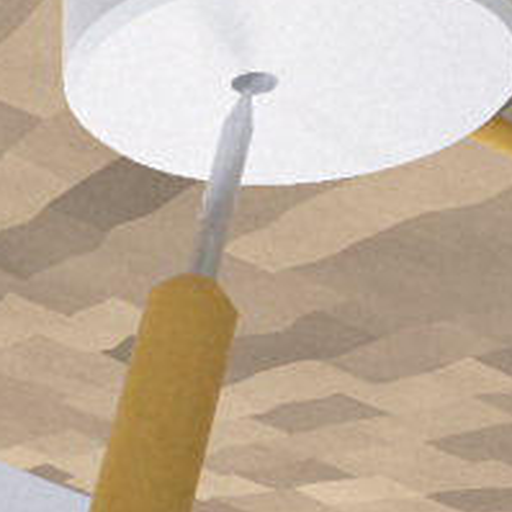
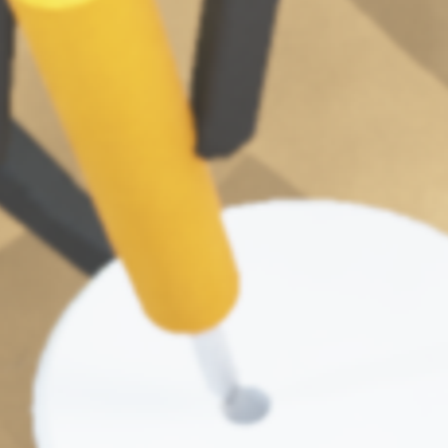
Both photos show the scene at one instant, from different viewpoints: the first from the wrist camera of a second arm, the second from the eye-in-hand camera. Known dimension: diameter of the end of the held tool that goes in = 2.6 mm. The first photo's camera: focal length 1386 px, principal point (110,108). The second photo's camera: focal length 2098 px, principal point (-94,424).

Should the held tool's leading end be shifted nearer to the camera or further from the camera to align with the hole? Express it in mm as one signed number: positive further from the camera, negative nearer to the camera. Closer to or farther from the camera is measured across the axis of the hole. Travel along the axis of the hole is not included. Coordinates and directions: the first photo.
1.0
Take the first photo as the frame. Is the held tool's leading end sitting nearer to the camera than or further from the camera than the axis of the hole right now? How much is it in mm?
Nearer, 1.0 mm
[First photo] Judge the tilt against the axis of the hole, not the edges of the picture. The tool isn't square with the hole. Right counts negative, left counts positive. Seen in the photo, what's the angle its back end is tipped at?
16°
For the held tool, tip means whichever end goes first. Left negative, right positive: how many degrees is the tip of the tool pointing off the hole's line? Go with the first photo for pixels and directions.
16°
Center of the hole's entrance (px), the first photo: (254,83)
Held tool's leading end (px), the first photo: (249,85)
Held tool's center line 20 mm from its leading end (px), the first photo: (190,312)
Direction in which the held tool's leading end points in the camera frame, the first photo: [0.26, -0.87, 0.42]
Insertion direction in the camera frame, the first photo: [-0.02, -0.88, 0.47]
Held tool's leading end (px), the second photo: (230,402)
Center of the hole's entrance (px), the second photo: (245,405)
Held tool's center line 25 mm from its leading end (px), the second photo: (174,249)
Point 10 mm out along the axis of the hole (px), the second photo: (238,317)
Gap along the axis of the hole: 0.7 mm
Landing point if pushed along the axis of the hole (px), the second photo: (231,407)
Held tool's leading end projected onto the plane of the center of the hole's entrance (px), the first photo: (248,78)
